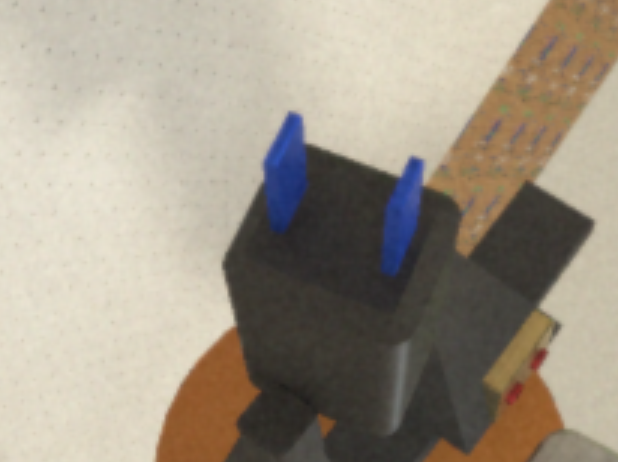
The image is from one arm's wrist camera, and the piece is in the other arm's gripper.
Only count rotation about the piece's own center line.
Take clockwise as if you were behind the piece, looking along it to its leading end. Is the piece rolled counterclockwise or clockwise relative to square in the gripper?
Clockwise
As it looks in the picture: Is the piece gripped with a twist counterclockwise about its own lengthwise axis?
Yes
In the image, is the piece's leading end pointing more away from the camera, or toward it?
Toward
